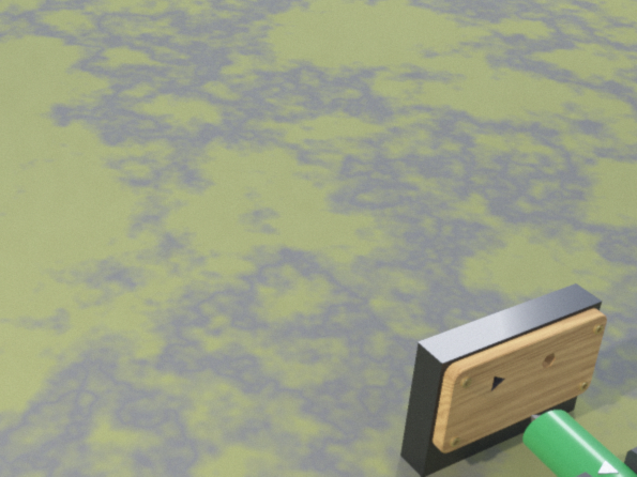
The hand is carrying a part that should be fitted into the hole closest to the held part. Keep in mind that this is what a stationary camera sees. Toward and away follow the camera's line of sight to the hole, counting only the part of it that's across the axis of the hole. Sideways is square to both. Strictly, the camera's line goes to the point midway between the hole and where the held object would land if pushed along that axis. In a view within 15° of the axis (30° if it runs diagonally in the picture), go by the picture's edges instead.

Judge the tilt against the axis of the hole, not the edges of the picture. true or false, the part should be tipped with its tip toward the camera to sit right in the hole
true
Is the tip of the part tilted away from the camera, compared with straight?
Yes
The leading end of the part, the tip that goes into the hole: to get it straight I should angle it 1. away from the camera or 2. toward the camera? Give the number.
2
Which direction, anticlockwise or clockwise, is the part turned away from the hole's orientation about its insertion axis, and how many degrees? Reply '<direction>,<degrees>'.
anticlockwise,10.8
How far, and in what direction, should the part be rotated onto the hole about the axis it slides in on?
10.8 degrees clockwise
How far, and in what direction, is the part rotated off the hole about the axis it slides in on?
10.8 degrees counterclockwise
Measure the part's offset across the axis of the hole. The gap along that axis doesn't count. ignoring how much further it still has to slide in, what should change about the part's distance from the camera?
make it farther
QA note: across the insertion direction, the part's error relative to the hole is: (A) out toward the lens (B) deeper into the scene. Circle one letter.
A
